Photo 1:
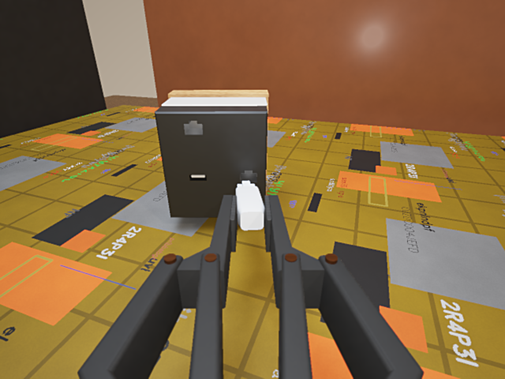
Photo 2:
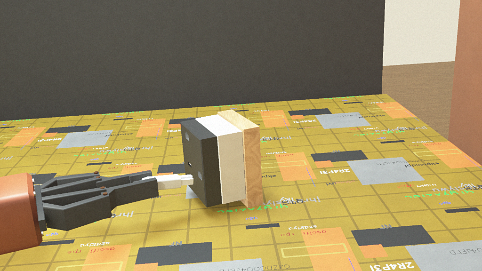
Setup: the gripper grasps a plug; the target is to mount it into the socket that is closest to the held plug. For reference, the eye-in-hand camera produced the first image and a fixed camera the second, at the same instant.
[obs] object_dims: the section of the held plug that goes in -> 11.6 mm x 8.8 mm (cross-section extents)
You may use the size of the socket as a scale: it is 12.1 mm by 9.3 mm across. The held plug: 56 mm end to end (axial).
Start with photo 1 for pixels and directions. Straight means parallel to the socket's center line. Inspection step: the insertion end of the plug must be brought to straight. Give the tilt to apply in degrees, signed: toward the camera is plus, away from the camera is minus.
9.7°
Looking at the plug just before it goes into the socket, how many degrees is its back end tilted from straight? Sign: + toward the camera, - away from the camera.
+9.7°
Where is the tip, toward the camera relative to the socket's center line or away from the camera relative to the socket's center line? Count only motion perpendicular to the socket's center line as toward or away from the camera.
Away
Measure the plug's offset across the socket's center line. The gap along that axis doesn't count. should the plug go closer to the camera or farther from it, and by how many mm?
closer to the camera, 3.8 mm
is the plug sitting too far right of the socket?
no
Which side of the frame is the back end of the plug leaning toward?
Right
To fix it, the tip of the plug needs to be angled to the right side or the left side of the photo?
It needs to be angled to the right side.
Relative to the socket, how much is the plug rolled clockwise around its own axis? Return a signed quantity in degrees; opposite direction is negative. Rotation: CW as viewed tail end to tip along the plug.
0.2
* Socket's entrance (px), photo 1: [248, 177]
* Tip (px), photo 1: [245, 188]
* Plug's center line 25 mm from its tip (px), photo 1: [248, 200]
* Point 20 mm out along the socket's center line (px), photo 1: [248, 190]
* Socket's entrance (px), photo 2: [199, 175]
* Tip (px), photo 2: [191, 179]
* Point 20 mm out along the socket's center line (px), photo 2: [182, 179]
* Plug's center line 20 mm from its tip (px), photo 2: [174, 181]
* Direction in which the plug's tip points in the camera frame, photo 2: [0.88, -0.04, 0.48]
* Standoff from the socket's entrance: 9.7 mm
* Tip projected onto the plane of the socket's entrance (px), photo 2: [199, 178]
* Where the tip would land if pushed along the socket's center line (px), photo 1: [246, 182]
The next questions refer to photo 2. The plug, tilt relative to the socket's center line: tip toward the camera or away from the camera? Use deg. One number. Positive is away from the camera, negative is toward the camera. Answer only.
8.0
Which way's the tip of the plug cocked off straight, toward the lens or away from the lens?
Away
